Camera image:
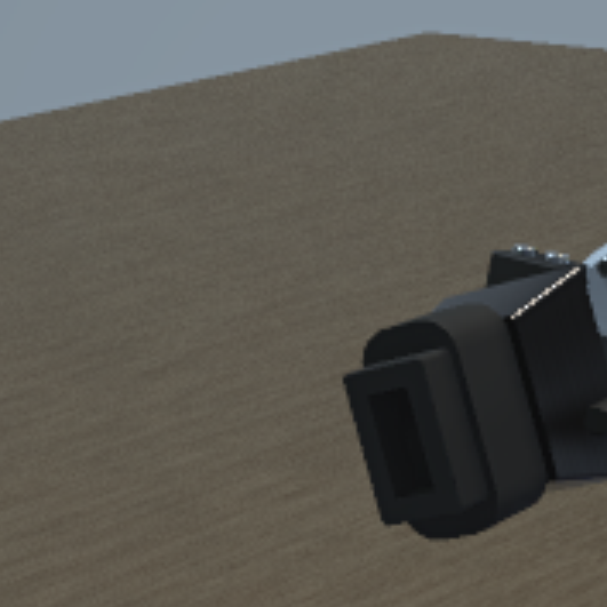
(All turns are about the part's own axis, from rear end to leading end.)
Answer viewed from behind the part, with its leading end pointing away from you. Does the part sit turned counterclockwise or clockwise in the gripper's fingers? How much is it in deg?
clockwise, 26 degrees
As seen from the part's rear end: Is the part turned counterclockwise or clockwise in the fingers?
clockwise
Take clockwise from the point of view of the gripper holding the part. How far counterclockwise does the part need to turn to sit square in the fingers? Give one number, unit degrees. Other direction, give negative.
26
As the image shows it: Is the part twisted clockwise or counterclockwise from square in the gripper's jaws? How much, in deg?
counterclockwise, 26 degrees
